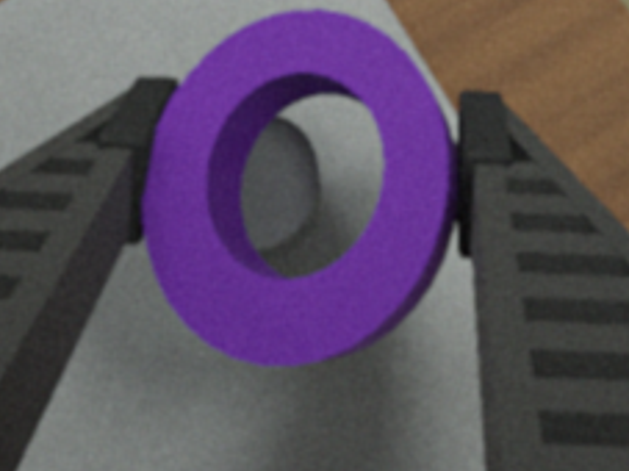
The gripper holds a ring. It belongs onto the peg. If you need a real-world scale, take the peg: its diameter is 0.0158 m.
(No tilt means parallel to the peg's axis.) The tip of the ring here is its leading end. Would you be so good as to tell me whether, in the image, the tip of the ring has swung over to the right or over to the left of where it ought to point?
It has swung 12° over to the right.
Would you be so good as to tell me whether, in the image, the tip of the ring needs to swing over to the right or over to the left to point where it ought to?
It needs to swing 12° over to the left.
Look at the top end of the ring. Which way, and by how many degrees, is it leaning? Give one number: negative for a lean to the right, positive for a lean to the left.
+12°
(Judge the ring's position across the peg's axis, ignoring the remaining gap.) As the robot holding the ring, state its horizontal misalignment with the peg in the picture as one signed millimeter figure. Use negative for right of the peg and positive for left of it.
-8 mm
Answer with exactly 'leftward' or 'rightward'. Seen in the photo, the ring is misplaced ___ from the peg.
rightward
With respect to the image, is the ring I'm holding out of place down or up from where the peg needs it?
down
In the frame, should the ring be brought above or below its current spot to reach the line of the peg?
Above
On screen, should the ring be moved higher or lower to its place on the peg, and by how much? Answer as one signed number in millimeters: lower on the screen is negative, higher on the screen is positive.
+1 mm
